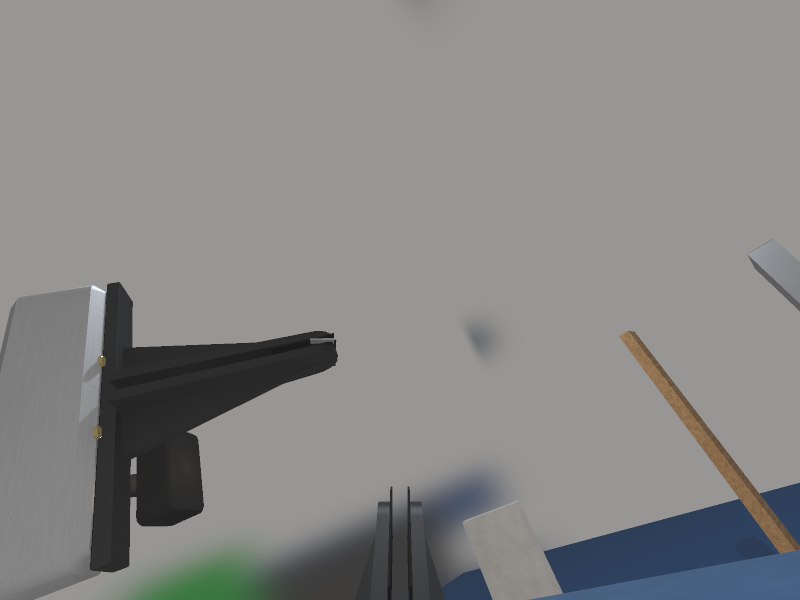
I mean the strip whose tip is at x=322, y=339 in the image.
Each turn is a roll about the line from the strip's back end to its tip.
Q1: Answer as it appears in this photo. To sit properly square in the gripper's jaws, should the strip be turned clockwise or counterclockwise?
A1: Counterclockwise
